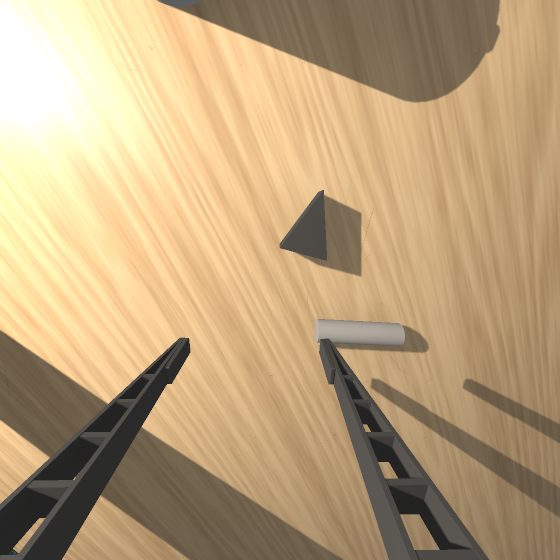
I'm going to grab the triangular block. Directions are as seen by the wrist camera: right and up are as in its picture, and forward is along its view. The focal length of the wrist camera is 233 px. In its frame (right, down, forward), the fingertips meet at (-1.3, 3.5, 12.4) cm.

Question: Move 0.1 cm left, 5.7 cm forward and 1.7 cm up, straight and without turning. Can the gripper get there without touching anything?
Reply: Yes.

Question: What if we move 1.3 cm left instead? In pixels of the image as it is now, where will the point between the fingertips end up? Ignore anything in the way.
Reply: (231, 345)

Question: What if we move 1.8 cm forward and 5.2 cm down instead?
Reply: (258, 421)

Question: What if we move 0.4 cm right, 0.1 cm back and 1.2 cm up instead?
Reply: (262, 322)

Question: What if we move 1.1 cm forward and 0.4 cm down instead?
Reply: (257, 346)

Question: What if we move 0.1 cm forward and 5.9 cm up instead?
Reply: (255, 236)

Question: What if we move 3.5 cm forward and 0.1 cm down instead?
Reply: (260, 333)

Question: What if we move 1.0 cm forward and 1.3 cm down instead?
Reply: (257, 362)

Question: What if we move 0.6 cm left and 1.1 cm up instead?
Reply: (244, 324)
